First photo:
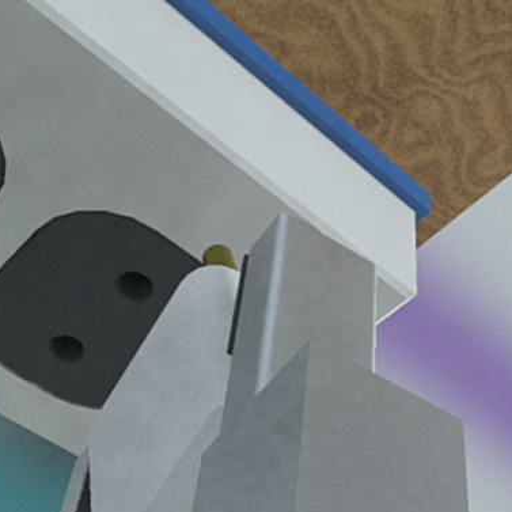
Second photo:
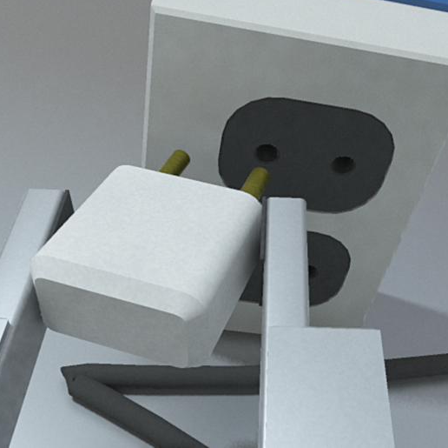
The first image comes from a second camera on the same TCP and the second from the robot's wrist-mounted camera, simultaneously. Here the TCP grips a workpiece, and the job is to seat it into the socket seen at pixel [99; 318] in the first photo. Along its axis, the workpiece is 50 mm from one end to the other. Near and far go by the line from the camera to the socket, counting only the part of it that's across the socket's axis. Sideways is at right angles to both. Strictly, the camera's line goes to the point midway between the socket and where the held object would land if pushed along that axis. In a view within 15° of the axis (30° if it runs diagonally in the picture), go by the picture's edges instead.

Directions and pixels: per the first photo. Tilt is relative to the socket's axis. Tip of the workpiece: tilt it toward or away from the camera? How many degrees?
Toward, 15°

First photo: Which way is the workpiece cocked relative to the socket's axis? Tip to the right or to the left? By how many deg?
11° left

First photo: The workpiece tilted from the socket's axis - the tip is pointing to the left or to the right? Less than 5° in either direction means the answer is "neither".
Left

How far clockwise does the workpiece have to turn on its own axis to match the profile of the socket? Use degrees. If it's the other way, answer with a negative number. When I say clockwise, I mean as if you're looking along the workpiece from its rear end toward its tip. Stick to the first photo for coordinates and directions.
8

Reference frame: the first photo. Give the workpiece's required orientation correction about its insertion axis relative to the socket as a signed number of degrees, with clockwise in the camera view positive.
8°

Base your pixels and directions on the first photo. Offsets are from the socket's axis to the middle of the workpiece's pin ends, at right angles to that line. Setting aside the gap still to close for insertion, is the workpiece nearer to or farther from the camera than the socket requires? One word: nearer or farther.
nearer

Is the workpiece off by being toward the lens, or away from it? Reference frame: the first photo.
Toward the lens, 16.9 mm.
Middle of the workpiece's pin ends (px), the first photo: (184, 308)
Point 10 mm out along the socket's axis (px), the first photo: (86, 361)
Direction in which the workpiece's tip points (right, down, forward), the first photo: [-0.26, -0.54, 0.80]
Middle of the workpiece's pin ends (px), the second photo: (221, 165)
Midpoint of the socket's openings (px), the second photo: (305, 160)
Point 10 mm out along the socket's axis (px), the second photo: (306, 187)
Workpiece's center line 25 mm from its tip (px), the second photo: (175, 232)
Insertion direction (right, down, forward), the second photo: [0.00, -0.69, 0.72]
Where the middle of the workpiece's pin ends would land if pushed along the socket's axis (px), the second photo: (224, 135)
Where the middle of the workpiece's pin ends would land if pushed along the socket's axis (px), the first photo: (194, 261)
